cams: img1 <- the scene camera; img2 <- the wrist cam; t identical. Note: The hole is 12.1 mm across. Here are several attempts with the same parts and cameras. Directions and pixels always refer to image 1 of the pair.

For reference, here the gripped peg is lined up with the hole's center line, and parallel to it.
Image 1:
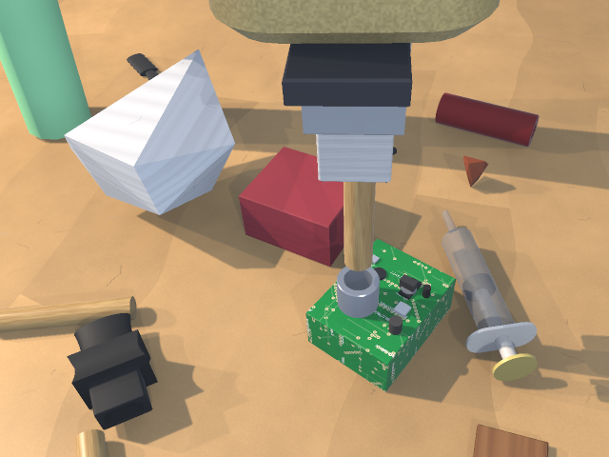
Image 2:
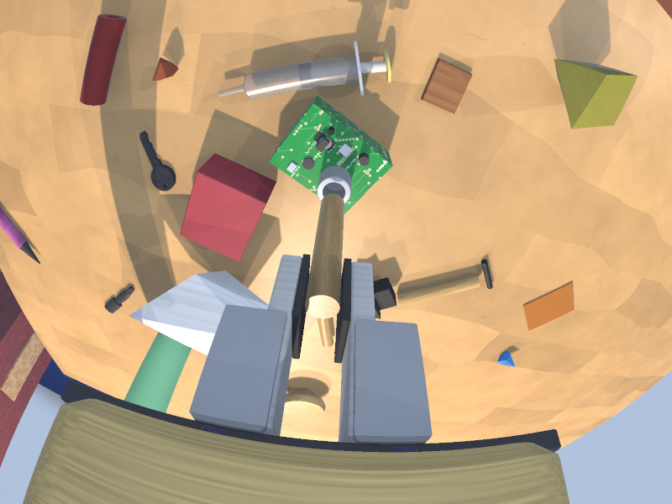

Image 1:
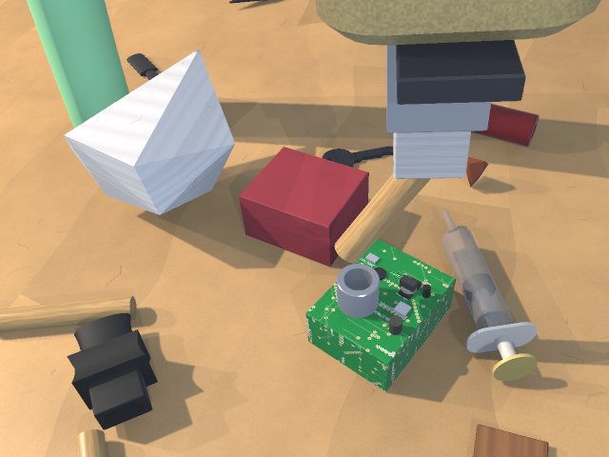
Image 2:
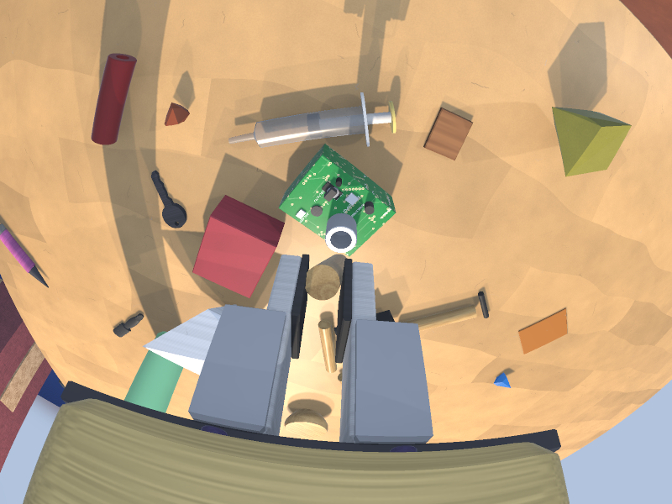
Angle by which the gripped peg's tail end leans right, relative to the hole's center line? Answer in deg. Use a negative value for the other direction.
+33
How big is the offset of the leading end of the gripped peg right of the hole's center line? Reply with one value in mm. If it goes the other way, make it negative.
-4.7
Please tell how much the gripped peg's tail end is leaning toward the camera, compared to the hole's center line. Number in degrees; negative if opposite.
-6
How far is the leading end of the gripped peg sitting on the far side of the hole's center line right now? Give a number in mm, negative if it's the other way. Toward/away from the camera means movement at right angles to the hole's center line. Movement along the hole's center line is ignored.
+0.6
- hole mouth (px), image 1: (358, 279)
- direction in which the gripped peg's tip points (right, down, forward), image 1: [-0.49, 0.65, 0.58]

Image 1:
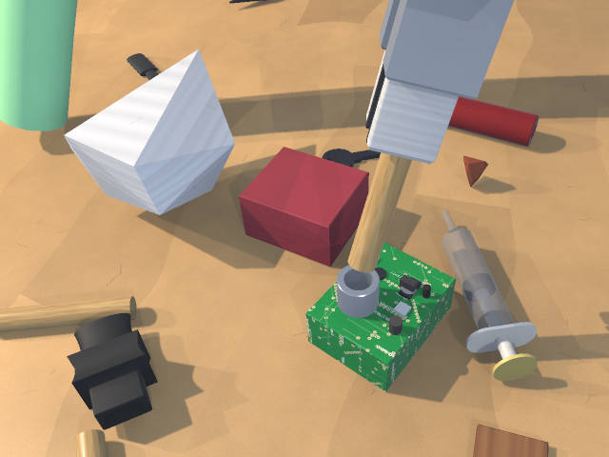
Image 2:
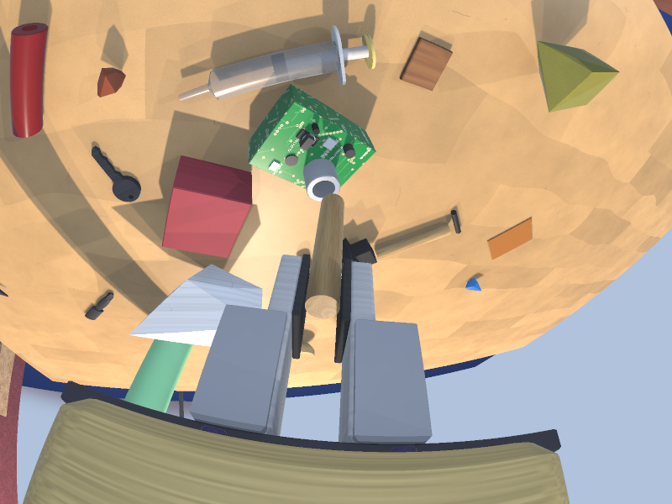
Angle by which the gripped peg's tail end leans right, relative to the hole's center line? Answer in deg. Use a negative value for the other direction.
+14
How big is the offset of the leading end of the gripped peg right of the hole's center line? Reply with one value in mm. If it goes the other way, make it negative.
+1.3
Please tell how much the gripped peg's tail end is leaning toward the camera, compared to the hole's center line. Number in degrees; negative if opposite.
-15
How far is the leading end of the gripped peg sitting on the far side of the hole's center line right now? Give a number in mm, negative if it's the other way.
-2.3
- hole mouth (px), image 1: (358, 279)
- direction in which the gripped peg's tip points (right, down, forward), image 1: [-0.21, 0.83, 0.51]
